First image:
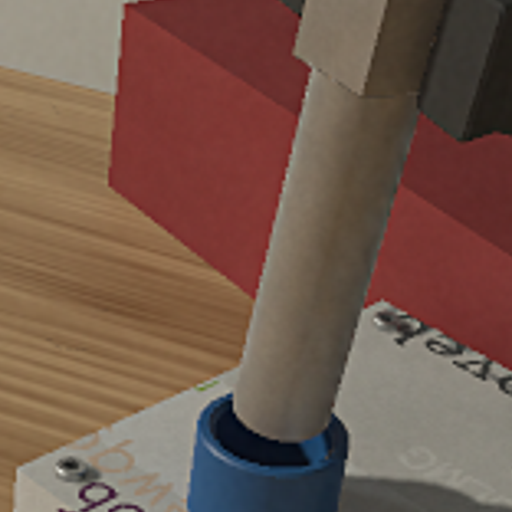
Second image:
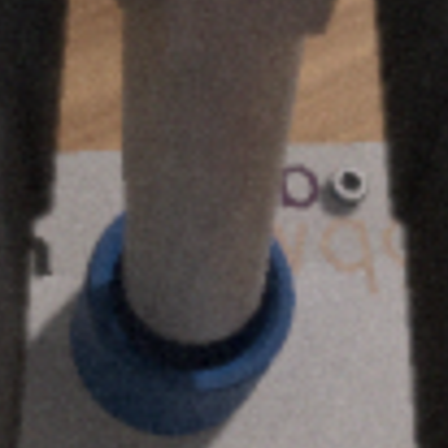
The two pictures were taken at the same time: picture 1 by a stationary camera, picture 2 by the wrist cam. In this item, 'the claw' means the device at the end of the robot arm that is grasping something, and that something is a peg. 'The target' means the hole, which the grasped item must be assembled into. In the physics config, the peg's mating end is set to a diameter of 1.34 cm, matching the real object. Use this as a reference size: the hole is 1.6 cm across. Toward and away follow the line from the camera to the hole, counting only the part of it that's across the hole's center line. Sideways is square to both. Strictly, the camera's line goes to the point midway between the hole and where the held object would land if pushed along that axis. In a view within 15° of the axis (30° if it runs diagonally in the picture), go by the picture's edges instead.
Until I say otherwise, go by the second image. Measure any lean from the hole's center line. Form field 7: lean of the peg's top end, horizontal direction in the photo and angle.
Left, 8°
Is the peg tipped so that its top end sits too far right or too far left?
left
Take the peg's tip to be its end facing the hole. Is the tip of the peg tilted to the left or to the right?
The tip is tilted to the right.
